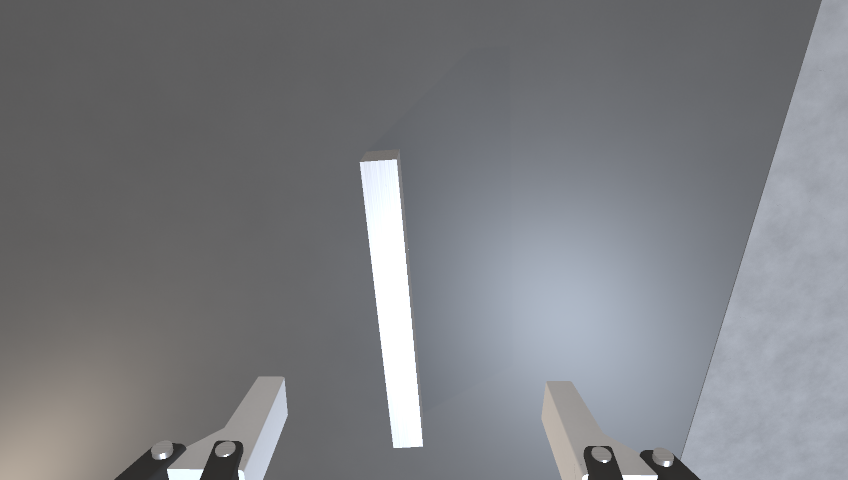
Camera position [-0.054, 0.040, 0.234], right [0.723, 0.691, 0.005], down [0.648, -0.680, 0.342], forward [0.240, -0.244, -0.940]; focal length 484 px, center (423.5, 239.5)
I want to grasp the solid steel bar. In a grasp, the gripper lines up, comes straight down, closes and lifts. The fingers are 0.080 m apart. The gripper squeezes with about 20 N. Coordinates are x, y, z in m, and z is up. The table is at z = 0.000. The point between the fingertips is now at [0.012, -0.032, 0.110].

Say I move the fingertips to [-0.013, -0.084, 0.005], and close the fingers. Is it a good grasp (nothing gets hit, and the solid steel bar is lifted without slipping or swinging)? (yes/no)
no

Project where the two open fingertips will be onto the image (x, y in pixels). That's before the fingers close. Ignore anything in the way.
[240, 300] and [392, 303]

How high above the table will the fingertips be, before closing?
0.005 m
